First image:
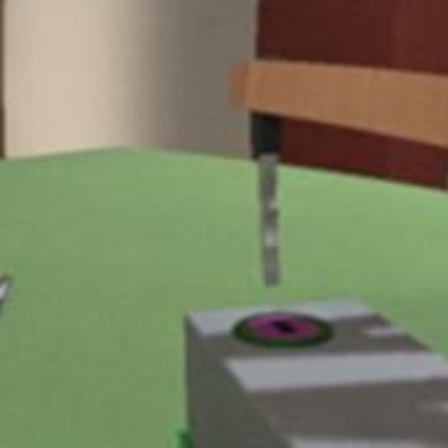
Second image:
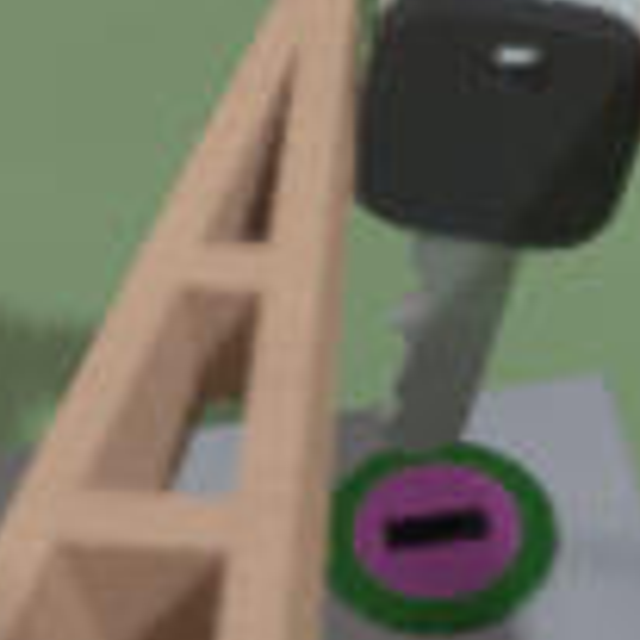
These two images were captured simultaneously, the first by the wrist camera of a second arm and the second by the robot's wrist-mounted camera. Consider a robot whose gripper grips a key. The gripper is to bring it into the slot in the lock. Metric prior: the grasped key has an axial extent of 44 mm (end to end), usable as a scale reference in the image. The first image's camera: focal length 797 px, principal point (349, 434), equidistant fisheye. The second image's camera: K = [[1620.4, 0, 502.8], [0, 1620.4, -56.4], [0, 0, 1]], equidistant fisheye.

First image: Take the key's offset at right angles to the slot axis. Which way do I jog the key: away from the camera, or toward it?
away
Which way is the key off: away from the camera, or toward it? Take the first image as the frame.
toward
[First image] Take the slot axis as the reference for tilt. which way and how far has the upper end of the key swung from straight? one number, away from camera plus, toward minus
+13°
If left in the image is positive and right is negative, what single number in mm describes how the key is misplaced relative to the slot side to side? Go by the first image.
+2.4 mm
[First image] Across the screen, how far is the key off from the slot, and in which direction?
2.4 mm to the left
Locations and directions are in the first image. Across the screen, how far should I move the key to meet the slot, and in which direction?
2.4 mm to the right
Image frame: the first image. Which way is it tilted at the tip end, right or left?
right
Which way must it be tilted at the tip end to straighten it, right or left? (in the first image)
left
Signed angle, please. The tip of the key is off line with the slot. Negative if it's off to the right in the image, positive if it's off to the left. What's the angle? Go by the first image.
-4°
